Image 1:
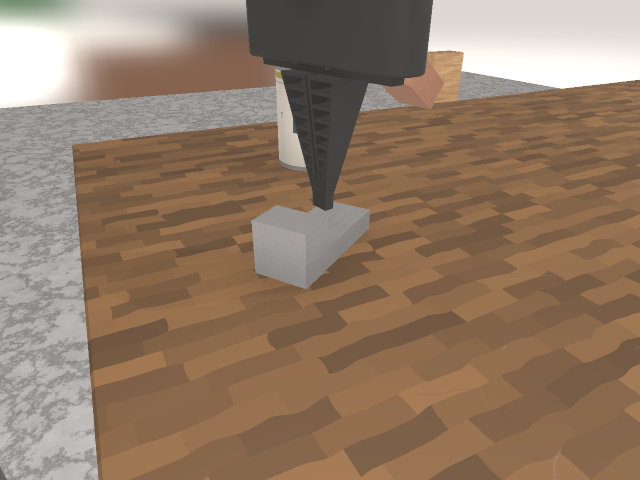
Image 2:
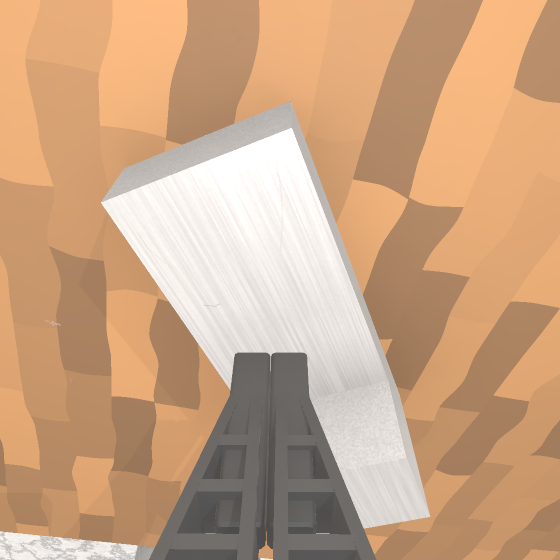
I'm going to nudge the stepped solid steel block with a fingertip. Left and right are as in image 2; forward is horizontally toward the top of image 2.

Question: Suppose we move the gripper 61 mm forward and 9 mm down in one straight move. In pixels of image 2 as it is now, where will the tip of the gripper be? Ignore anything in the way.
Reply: (268, 55)

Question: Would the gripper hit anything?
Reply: No
